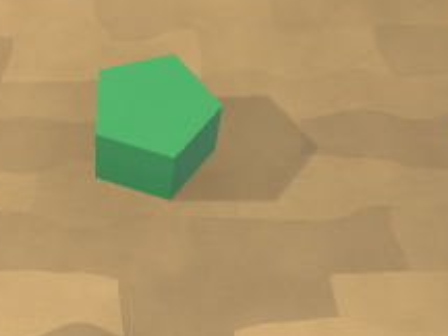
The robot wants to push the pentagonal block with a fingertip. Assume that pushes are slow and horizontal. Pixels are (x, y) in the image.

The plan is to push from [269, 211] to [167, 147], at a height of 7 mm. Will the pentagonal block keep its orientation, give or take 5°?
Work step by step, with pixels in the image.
In the image, it goes mostly left.
The center of mass is at [151, 125]. Projected to the push's height, it's at [150, 135].
The push's line passes through the center of mass.
Pushing left, through the center of mass, slides it with almost no turn.
Answer: Yes.
